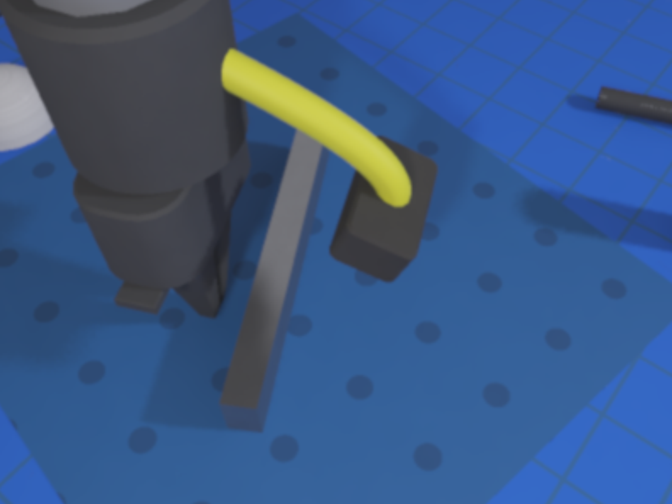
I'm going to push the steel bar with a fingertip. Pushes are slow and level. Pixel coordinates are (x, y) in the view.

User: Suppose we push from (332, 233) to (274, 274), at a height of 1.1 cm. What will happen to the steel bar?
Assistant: It slides along with almost no turn.
